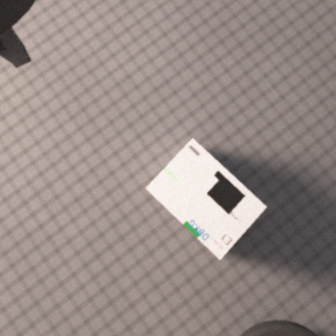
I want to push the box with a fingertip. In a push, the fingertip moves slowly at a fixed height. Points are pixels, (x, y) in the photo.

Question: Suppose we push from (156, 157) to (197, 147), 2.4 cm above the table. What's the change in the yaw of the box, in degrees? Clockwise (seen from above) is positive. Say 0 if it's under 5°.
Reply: 25
